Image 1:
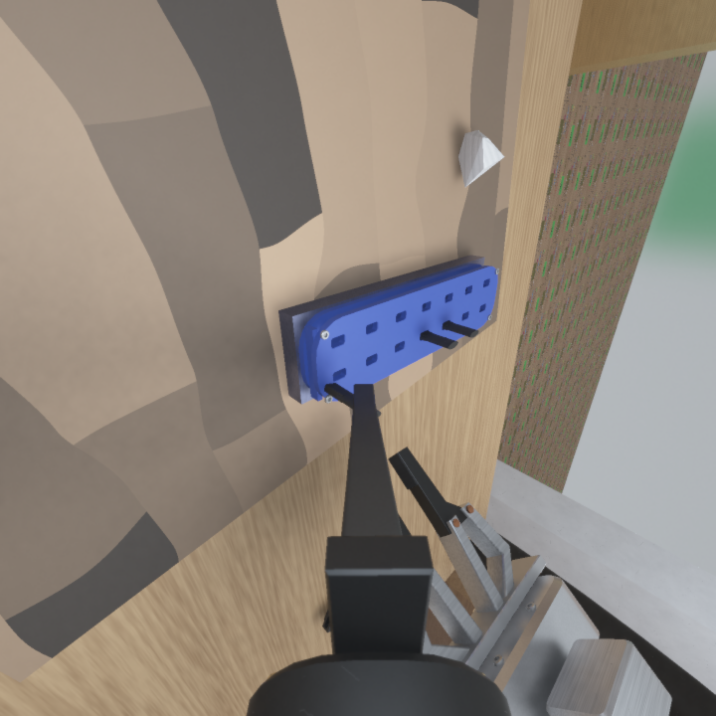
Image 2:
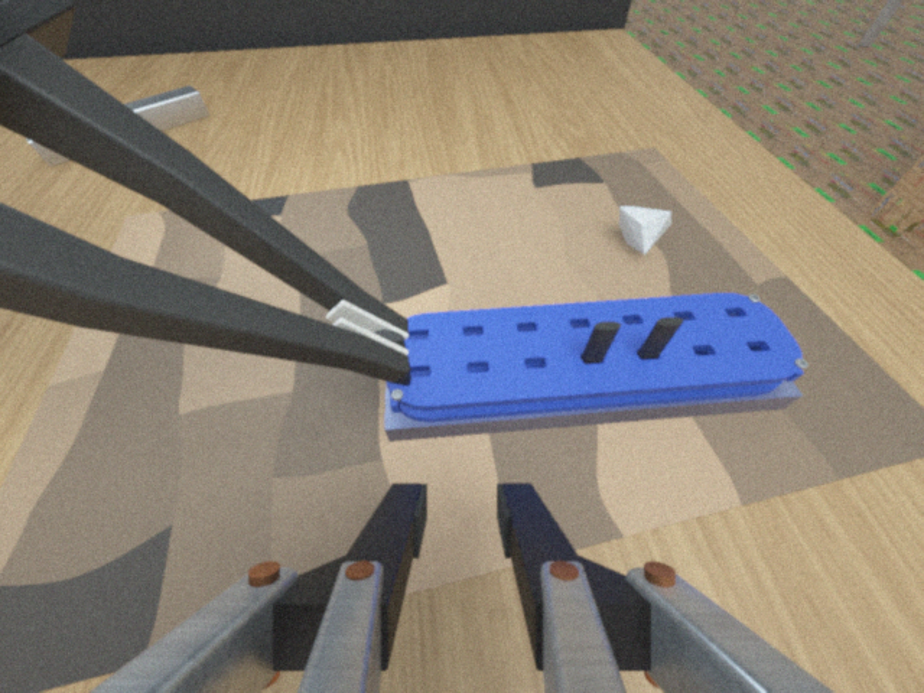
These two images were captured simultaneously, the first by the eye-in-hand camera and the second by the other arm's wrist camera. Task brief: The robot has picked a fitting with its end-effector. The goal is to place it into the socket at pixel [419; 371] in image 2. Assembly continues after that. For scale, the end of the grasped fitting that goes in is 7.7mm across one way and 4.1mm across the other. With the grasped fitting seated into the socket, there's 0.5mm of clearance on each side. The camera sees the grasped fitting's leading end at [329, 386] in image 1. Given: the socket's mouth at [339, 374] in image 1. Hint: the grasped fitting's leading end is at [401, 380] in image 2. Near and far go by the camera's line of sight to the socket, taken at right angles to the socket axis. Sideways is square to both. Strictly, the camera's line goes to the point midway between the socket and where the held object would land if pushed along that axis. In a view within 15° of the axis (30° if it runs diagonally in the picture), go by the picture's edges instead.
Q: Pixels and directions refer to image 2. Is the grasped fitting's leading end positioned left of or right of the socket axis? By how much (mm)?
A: 8 mm left

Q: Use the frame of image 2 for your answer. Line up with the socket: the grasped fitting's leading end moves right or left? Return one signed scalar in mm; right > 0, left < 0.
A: +8

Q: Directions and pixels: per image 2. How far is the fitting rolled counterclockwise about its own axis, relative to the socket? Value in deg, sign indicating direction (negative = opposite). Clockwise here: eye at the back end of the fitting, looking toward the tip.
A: -18

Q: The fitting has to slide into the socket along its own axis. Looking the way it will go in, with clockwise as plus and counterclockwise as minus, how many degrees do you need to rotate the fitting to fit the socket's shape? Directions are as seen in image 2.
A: -18°

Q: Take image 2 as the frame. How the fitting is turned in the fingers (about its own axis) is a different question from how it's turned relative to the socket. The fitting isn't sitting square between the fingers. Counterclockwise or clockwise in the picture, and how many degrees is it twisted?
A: Clockwise, 18°

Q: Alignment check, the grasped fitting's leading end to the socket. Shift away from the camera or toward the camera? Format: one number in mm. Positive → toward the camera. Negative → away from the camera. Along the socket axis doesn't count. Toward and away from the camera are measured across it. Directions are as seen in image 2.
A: -3

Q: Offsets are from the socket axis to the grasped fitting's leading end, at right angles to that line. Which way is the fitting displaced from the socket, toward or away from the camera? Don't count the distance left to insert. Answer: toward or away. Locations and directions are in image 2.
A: toward
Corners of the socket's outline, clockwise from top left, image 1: [333, 373], [346, 367], [346, 376], [333, 382]
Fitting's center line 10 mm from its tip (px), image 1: [343, 395]
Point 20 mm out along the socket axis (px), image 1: [367, 389]
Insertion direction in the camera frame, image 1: [-0.68, -0.33, 0.65]
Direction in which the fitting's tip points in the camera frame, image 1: [-0.68, -0.37, 0.63]
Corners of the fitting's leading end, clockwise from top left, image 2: [393, 374], [412, 378], [409, 387], [390, 383]
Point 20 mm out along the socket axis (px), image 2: [414, 341]
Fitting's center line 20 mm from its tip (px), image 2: [394, 353]
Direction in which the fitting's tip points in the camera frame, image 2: [0.00, 0.55, 0.84]
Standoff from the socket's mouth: 0 mm
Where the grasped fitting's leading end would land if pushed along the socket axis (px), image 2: [401, 381]
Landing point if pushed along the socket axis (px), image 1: [329, 386]

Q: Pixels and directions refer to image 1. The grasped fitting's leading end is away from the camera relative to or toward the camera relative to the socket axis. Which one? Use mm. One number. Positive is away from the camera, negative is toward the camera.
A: -2

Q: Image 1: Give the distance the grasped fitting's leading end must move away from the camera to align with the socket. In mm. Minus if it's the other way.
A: +2
